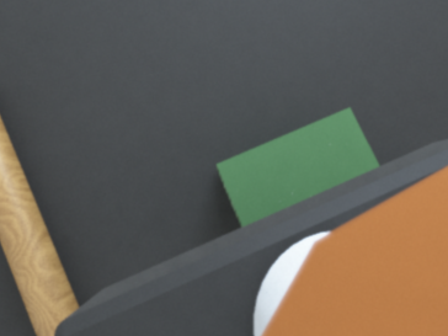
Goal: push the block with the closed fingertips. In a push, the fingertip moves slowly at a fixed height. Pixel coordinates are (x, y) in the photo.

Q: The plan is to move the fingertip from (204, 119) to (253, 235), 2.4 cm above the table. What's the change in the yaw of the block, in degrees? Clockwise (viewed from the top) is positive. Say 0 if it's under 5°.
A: -55
